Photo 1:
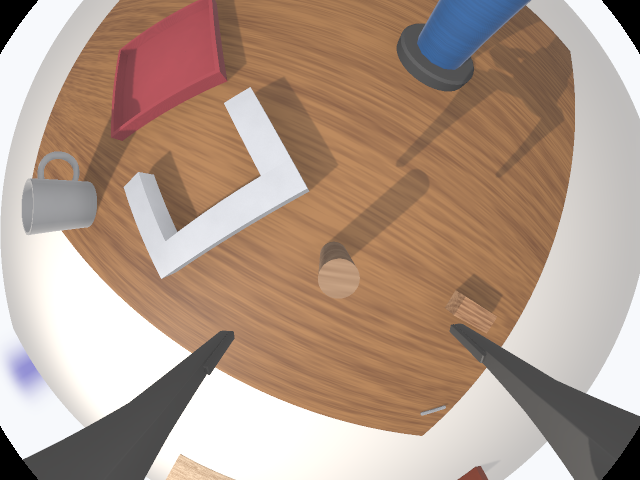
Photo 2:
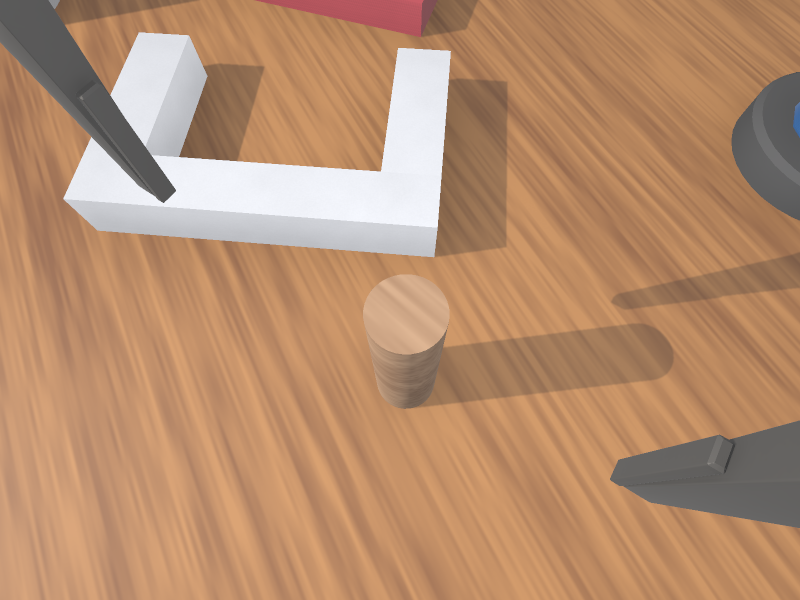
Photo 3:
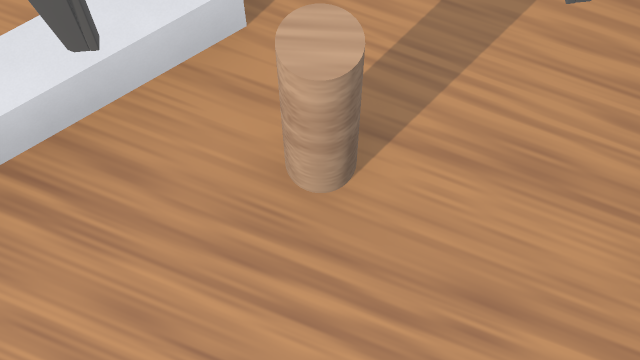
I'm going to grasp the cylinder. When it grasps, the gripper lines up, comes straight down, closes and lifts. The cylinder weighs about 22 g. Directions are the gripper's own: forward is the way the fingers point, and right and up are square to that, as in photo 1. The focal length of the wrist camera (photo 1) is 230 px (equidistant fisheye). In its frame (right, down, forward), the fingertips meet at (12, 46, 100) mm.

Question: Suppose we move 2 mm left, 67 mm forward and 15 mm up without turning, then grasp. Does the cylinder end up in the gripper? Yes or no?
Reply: Yes

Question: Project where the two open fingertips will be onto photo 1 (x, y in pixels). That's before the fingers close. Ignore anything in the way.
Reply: (262, 270) and (406, 268)

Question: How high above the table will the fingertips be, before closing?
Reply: 46 mm

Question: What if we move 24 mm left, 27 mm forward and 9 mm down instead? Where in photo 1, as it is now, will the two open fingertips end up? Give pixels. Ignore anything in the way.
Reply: (216, 322) and (390, 325)

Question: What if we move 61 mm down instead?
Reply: (252, 414) and (427, 408)

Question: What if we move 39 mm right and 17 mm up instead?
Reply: (312, 304) and (508, 288)

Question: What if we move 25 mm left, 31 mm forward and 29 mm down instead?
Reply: (222, 345) and (385, 348)

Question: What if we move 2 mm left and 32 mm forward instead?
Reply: (249, 308) and (422, 305)

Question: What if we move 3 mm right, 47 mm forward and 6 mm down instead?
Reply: (263, 308) and (420, 304)

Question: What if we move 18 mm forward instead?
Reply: (245, 319) and (435, 314)

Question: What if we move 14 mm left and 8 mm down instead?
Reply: (212, 345) and (422, 345)
